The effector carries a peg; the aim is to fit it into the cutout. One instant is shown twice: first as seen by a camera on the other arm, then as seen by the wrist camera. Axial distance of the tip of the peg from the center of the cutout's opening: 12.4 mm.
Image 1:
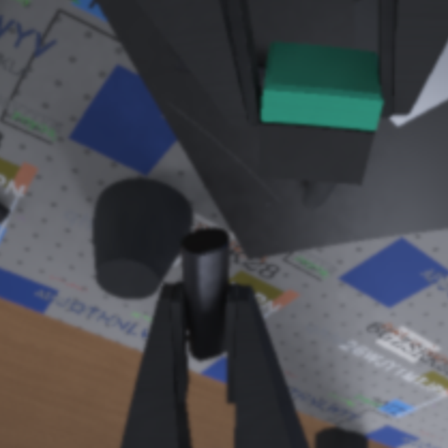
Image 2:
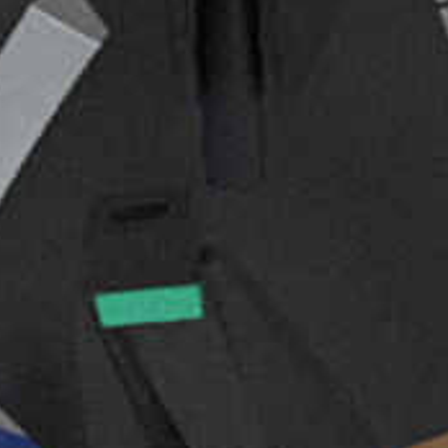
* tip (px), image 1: (205,240)
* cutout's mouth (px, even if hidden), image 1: (310,153)
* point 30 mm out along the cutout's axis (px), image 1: (297,240)
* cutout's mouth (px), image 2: (139,210)
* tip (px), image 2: (235,183)
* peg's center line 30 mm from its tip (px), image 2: (227,25)
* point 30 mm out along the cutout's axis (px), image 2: (118,79)
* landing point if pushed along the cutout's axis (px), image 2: (240,240)
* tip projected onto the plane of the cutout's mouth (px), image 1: (203,200)

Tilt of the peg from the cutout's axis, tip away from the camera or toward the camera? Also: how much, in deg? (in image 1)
toward, 2°

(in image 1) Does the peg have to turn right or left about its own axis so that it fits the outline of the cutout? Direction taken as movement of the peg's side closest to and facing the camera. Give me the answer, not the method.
left

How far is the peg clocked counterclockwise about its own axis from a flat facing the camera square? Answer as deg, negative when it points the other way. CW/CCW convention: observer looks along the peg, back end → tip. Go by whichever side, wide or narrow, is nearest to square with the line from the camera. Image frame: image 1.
-16

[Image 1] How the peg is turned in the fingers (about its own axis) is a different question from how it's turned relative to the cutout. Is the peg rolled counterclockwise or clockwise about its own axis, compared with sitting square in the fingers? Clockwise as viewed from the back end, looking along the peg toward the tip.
clockwise

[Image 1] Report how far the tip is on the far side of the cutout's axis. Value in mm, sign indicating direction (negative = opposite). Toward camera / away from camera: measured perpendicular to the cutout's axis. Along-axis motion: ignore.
-17

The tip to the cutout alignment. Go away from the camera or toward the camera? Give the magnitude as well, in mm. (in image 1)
away, 17 mm
